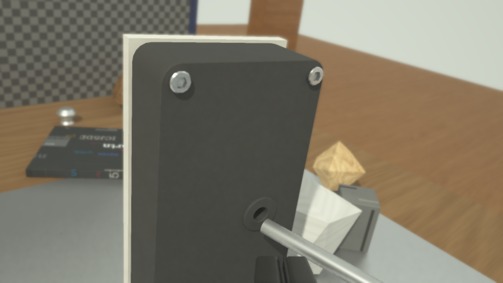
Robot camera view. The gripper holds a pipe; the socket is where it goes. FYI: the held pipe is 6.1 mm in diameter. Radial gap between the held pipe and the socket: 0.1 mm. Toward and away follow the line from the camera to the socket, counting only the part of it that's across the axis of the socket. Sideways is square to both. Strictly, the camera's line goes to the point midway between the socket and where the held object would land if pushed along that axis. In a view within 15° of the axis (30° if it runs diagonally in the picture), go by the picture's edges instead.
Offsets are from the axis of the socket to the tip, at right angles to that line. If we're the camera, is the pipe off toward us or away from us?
away from us
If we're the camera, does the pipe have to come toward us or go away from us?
toward us
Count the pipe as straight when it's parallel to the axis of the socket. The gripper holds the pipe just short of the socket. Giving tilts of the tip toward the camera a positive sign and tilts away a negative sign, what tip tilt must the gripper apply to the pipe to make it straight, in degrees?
-16°
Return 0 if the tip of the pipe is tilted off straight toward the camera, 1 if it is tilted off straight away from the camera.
0
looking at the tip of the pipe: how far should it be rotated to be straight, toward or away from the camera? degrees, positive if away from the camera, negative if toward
+16°
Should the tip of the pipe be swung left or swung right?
It should be swung right.
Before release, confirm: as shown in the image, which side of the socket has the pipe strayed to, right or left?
Left
